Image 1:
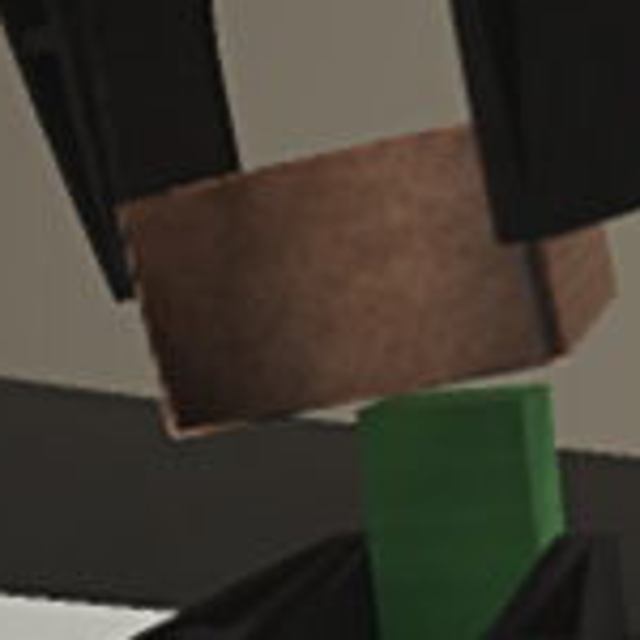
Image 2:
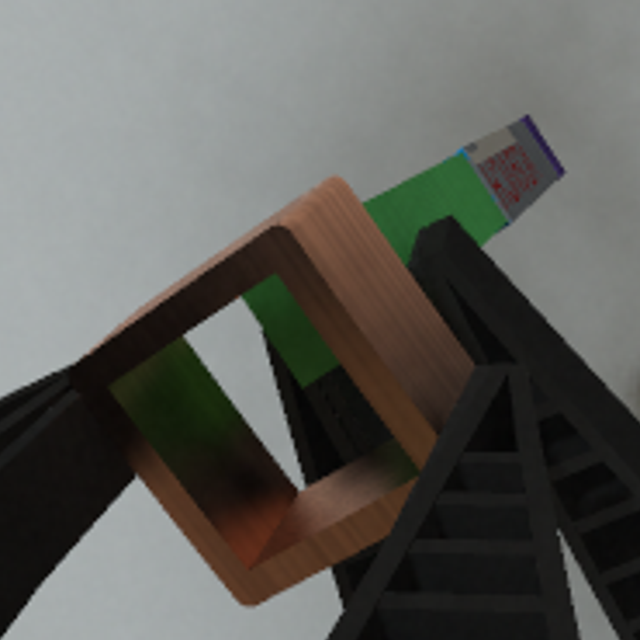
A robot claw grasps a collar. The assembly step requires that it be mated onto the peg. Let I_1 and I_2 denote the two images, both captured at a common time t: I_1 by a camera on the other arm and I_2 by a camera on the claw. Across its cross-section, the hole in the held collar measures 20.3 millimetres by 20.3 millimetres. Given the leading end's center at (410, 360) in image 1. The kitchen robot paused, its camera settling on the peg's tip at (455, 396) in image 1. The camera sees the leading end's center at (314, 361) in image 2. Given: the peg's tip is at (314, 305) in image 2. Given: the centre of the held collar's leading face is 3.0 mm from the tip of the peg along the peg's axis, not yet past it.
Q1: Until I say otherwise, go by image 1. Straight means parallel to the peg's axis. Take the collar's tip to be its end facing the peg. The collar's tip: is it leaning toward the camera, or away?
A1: away

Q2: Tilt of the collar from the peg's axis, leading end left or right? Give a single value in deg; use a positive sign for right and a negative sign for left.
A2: 8

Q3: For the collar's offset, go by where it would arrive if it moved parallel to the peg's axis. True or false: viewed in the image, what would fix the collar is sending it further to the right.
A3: True

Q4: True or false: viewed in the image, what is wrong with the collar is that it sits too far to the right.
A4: False

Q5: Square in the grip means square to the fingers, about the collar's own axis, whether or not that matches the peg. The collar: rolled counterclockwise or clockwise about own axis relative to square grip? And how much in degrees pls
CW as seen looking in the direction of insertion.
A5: counterclockwise, 30 deg

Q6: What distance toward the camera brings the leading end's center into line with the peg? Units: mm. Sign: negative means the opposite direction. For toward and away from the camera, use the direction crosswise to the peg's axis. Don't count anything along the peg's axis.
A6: -4

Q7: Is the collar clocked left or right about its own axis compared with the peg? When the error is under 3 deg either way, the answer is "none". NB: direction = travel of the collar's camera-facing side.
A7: none
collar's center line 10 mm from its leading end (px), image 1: (378, 216)
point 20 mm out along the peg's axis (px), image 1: (434, 112)
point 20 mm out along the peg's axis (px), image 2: (243, 356)
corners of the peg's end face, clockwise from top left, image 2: (234, 286), (328, 220), (398, 325), (302, 388)
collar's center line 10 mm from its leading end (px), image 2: (278, 406)
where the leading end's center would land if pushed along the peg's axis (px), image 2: (323, 353)
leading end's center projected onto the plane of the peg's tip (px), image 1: (414, 404)

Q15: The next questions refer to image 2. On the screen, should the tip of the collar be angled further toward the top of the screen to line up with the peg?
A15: No

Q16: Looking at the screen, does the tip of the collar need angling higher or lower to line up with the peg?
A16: Lower
